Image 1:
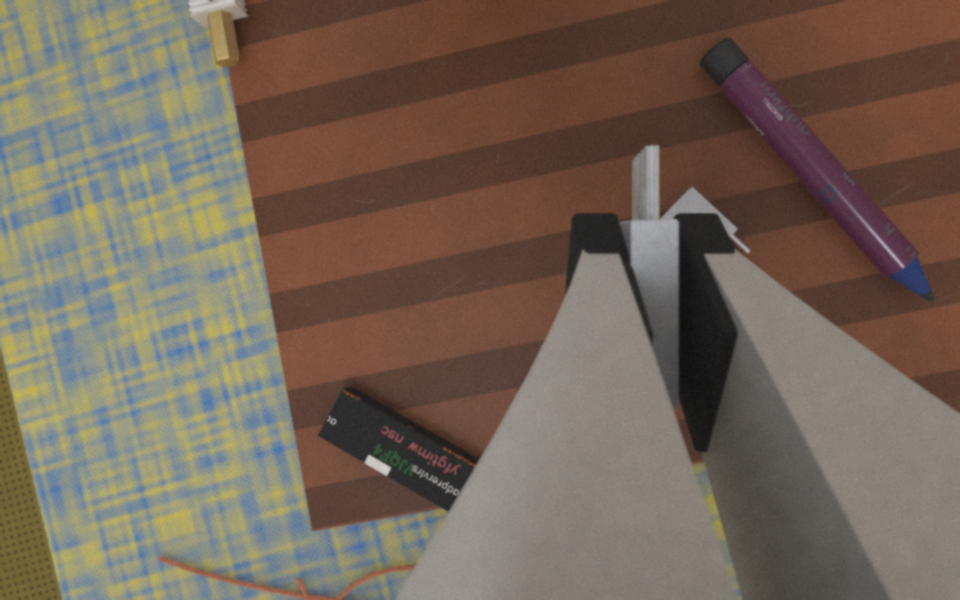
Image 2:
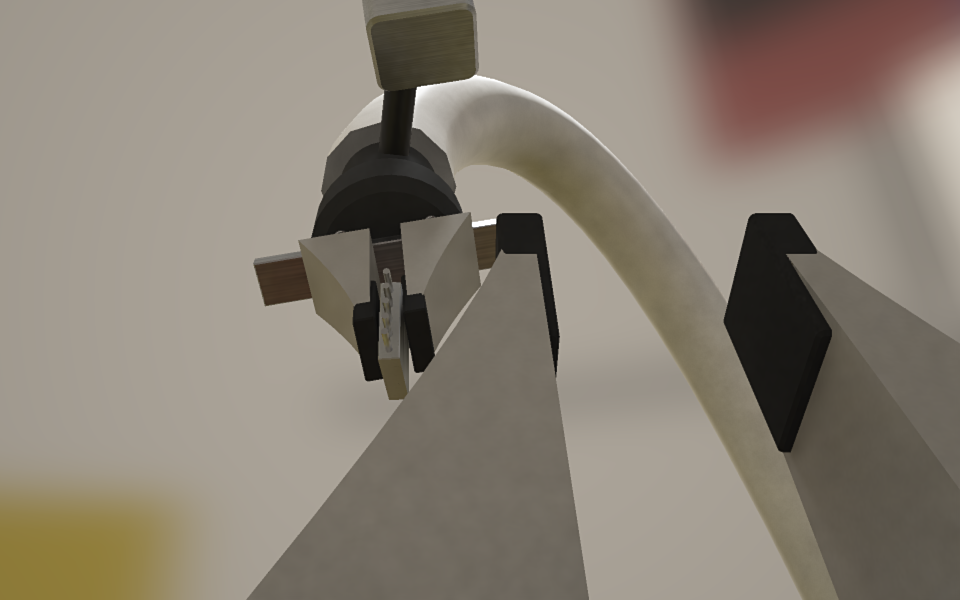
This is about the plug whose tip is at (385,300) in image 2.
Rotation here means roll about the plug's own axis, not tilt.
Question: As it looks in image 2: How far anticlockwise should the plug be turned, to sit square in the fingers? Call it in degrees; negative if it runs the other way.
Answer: +7
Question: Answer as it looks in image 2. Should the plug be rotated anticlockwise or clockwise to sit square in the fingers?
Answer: Anticlockwise
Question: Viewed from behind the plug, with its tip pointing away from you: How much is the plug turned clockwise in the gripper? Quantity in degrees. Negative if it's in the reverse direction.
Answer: -7
